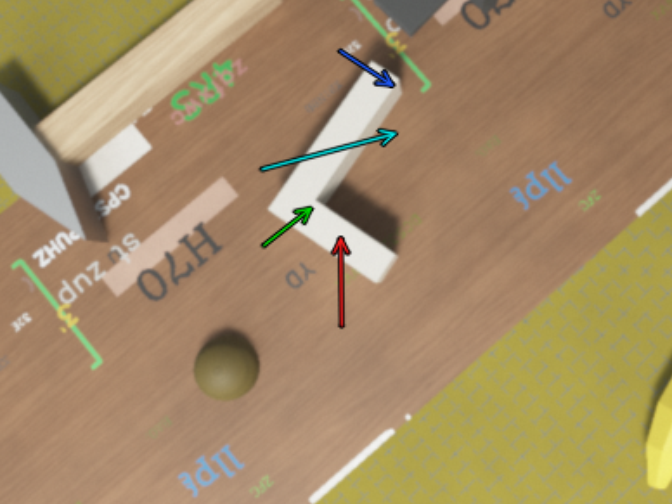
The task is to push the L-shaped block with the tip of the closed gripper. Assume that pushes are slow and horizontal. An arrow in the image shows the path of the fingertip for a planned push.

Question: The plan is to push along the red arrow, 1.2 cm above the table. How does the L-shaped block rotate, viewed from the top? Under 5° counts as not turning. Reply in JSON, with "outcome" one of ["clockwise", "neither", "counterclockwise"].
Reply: {"outcome": "neither"}
